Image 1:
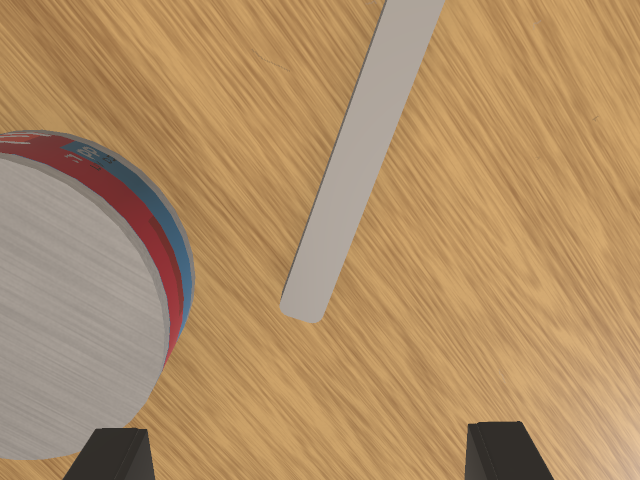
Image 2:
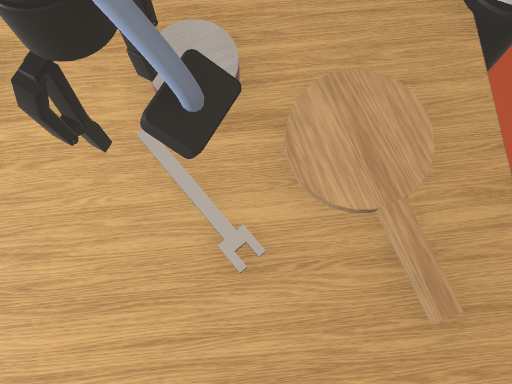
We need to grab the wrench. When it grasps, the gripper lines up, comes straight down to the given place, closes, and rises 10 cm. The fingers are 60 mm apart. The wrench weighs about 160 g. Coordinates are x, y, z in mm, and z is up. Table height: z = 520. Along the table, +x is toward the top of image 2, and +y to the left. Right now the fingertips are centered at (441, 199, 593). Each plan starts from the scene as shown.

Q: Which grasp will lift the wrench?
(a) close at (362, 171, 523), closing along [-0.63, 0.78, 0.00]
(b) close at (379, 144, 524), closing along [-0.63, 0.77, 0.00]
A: (b)
